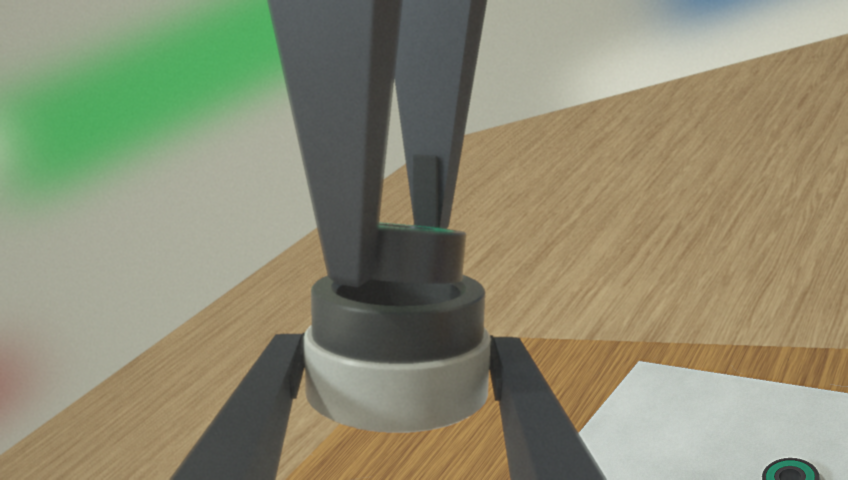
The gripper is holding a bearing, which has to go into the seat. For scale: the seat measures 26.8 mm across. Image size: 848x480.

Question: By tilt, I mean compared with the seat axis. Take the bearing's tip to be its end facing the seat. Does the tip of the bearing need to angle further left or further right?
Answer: Further right
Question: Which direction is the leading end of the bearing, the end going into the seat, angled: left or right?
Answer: left
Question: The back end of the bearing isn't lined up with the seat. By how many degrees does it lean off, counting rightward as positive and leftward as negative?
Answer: +4°
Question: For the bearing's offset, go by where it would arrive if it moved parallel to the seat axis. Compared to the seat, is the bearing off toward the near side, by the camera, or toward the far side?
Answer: Toward the near side, 12.6 mm.
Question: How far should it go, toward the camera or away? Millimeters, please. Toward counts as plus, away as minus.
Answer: -12.6 mm
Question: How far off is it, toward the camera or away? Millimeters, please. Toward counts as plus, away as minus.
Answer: +12.6 mm
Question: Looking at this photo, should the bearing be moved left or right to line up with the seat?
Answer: It should be moved right.
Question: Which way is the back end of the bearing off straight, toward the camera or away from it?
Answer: Away from the camera, by 8°.
